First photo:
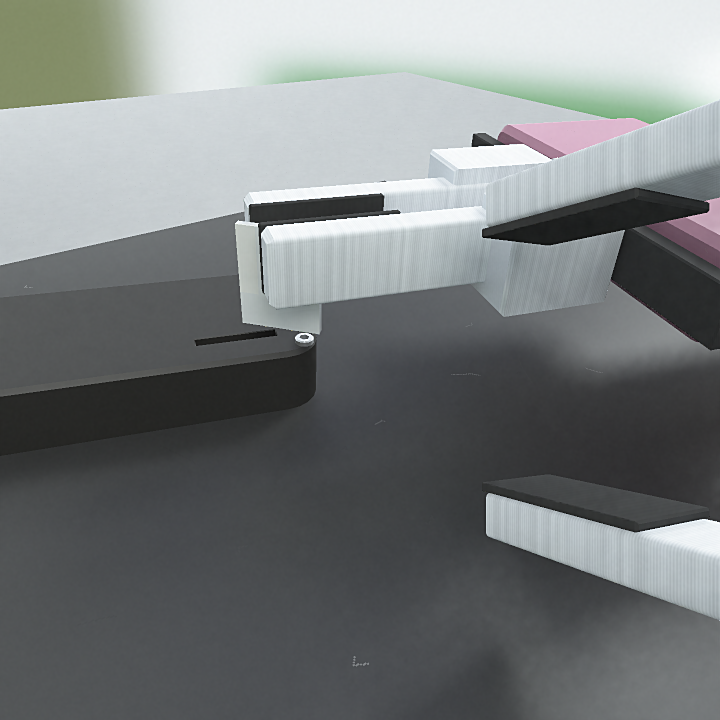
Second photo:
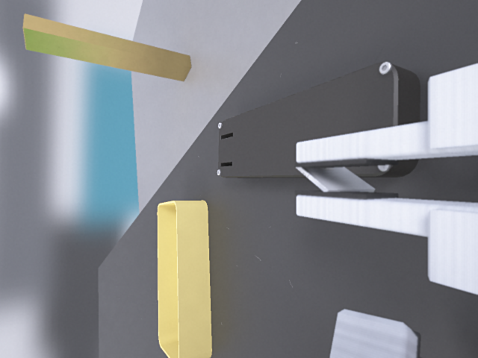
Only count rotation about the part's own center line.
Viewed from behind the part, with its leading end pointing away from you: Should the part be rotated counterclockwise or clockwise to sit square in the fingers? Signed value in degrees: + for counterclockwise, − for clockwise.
31

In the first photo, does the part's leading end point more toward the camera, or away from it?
Away

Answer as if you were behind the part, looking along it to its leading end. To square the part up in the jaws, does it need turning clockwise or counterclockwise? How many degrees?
Counterclockwise, 31°

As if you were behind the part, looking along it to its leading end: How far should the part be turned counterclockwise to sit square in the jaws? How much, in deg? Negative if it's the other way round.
31

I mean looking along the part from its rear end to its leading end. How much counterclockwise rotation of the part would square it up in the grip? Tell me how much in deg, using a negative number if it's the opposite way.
31
